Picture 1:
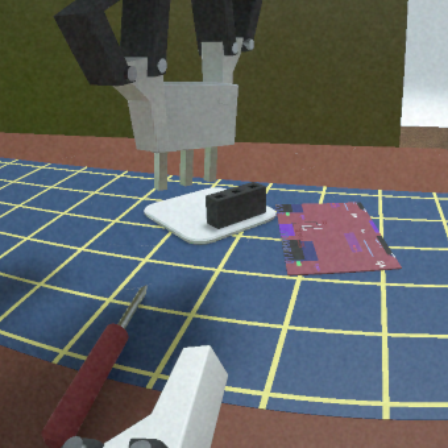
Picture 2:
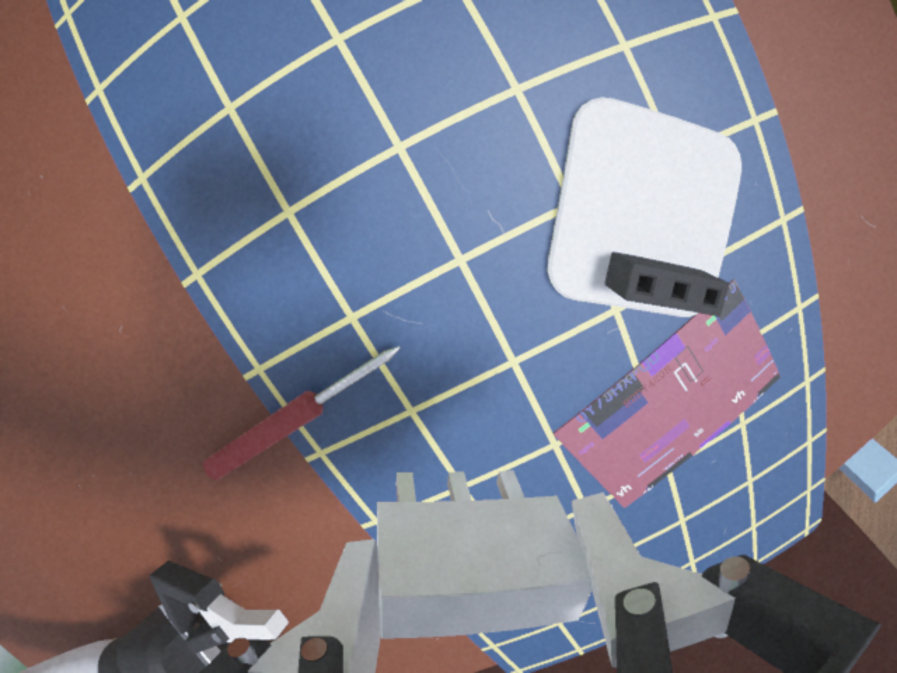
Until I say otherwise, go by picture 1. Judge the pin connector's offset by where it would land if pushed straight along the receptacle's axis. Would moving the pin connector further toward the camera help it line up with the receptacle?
No

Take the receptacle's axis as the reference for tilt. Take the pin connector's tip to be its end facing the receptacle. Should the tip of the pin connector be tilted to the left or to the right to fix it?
The tip should be tilted to the right.

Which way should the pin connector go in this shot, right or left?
It should go right.

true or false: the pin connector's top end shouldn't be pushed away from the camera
true

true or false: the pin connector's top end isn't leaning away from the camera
false

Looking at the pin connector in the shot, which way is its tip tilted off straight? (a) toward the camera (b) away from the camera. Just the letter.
a
